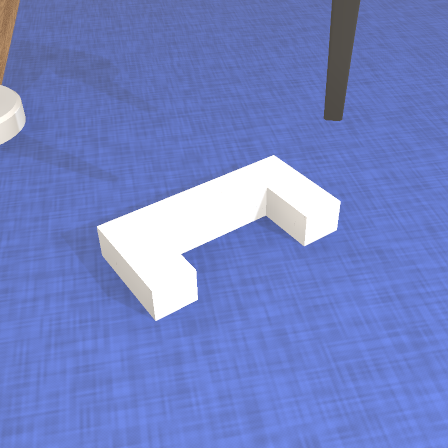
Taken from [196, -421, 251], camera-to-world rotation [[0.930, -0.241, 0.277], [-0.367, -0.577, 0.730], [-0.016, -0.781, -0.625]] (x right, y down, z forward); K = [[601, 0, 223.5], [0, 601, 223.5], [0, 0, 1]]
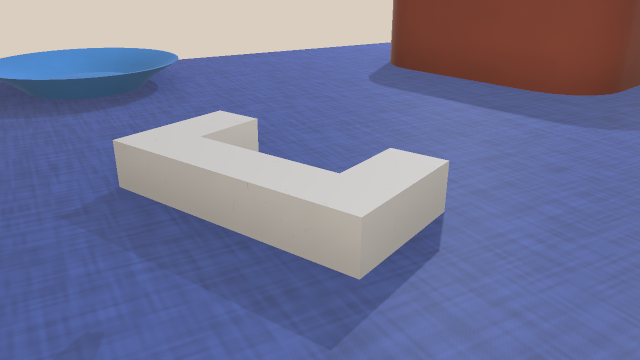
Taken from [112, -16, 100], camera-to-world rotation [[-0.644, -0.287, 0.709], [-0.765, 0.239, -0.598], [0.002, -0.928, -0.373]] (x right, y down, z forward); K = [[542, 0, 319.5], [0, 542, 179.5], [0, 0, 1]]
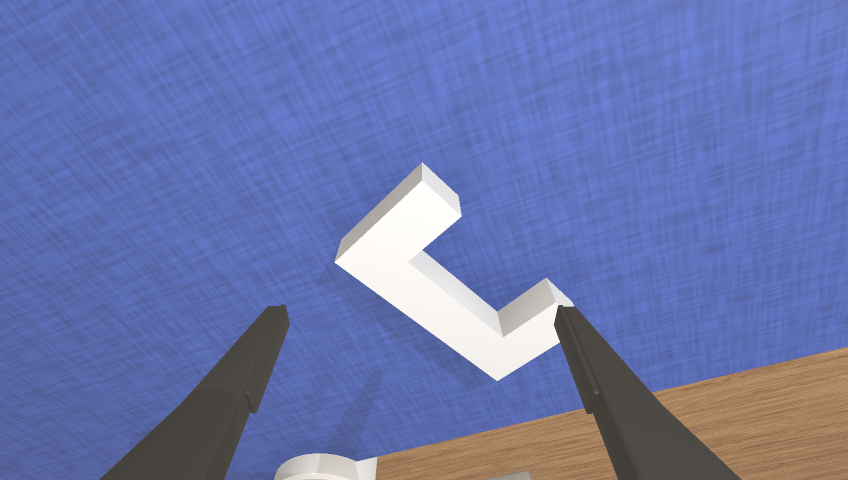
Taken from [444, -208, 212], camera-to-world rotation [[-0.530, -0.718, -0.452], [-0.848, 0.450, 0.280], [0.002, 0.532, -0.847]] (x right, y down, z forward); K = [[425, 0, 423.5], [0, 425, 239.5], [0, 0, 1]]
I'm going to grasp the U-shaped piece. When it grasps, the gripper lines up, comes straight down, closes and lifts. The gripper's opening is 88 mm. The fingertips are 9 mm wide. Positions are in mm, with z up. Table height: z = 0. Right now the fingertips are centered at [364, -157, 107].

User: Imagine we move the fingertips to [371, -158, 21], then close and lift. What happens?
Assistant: It slips out as the fingers close.
